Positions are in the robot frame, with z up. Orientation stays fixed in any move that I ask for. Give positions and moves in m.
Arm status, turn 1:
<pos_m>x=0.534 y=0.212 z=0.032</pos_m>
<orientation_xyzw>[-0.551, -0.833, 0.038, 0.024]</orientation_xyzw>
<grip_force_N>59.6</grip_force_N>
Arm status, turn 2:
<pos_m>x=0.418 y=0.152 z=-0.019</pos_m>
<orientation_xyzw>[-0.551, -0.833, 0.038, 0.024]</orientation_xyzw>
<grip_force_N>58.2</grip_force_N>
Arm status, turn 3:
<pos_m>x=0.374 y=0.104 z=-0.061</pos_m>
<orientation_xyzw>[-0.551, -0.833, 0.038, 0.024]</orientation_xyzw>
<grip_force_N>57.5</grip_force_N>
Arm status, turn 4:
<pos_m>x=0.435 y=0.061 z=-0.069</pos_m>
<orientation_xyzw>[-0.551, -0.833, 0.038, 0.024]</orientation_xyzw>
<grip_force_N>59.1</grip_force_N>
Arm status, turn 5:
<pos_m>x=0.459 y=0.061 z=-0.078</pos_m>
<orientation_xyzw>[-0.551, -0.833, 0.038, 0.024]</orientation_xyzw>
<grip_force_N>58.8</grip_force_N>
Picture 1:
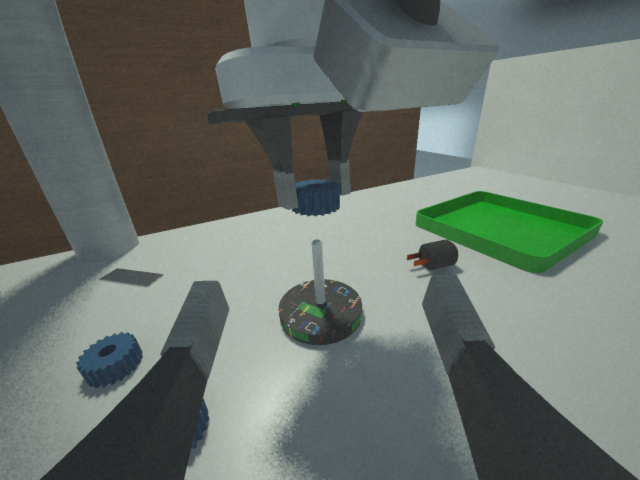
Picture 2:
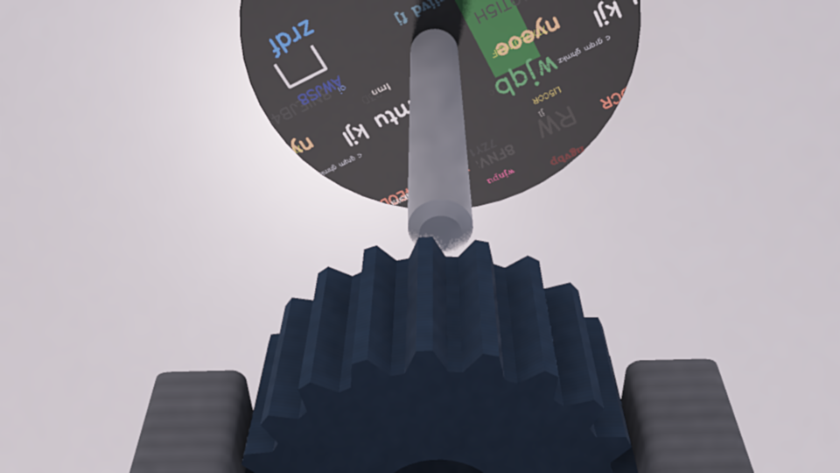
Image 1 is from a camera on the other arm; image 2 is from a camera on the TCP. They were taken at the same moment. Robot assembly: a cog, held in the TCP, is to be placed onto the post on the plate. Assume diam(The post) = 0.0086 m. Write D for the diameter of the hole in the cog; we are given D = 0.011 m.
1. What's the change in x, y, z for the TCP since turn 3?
x=0.085 y=-0.043 z=-0.017

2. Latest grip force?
58.8 N

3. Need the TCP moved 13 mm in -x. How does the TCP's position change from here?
x=-0.013 y=0.000 z=0.000
